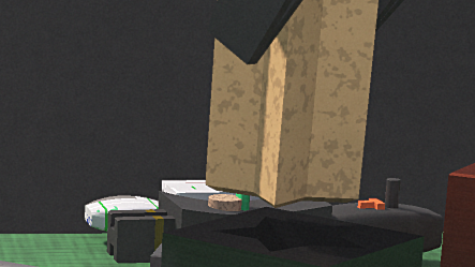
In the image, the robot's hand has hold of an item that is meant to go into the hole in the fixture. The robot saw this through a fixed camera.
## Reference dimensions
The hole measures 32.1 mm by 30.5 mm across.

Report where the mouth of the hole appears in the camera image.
(293, 234)

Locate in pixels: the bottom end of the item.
(283, 191)

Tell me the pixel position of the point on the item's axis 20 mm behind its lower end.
(290, 96)

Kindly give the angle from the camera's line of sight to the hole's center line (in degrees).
77

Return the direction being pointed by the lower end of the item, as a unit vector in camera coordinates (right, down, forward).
[-0.02, 0.95, 0.31]

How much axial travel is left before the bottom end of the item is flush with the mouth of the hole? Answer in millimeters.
8 mm

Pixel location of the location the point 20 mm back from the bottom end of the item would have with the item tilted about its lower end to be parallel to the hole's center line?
(289, 95)

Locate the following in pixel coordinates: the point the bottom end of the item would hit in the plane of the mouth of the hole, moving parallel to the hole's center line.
(280, 227)

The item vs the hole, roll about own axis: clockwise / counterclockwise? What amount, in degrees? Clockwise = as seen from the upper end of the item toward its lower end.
10° counterclockwise

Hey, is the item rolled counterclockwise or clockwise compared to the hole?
Counterclockwise

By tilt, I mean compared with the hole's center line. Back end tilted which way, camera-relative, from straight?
Toward the camera.

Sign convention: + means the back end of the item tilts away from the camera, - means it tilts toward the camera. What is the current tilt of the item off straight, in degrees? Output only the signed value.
-3

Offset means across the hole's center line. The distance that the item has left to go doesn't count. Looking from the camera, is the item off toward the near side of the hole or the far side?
Far side

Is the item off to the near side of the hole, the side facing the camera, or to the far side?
far

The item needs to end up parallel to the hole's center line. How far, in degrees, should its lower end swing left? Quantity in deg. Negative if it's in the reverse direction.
-1
